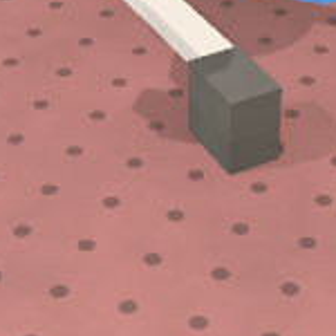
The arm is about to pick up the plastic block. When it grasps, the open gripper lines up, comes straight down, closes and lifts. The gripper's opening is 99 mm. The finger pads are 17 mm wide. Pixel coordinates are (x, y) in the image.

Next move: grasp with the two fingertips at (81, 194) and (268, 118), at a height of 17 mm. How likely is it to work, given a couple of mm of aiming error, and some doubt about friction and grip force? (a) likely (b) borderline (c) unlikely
b
